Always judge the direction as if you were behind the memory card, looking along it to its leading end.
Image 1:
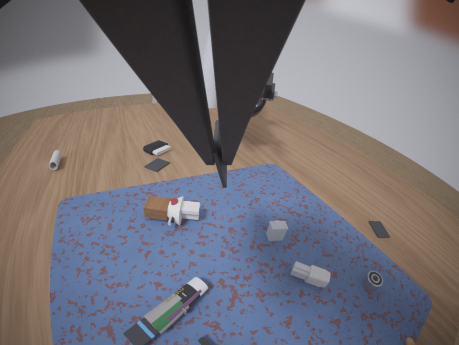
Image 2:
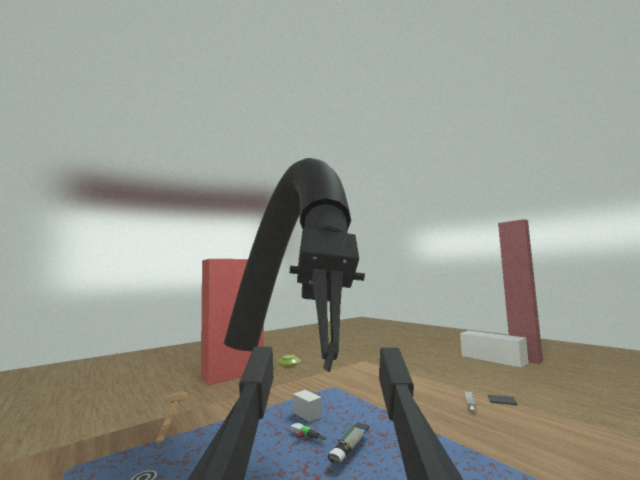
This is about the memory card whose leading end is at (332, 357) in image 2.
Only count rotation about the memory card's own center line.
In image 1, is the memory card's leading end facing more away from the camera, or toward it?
Away
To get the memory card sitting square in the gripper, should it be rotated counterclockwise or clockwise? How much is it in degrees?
Clockwise, 11.2°
